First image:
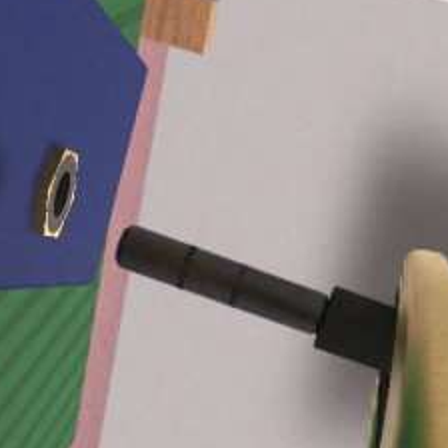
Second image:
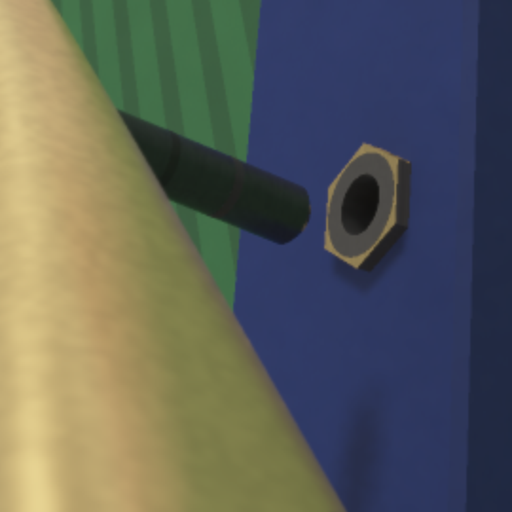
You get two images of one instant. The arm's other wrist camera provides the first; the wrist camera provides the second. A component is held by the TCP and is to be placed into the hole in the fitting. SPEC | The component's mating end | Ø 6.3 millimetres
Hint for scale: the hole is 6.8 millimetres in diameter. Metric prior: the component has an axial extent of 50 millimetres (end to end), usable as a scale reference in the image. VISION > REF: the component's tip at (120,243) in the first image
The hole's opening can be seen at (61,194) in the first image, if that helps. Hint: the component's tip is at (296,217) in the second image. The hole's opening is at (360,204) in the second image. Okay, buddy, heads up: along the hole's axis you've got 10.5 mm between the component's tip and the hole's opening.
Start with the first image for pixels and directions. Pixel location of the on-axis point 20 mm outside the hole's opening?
(200,231)

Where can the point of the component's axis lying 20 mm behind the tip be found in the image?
(258,292)

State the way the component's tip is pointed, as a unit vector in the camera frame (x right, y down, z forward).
[-0.93, -0.33, -0.18]

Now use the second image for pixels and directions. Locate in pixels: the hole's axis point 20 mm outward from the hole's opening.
(197,153)

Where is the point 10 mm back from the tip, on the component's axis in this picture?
(215,184)

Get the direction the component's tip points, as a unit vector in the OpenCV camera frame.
[0.88, 0.36, 0.32]

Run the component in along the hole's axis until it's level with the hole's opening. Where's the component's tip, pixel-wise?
(384,244)

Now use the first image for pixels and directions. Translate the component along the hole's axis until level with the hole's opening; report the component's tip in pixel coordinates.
(43,223)

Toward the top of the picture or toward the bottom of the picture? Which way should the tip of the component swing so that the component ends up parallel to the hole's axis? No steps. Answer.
Down

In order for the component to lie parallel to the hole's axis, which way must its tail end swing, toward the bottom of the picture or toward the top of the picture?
Up

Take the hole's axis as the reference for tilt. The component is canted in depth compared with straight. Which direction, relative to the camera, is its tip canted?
Toward the camera

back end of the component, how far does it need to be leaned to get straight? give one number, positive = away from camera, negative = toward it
-3°

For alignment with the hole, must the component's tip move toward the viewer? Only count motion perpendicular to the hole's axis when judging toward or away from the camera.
No

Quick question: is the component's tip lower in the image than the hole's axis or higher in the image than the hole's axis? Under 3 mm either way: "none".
Lower

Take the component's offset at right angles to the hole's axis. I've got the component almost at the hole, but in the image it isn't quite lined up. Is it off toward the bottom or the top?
bottom
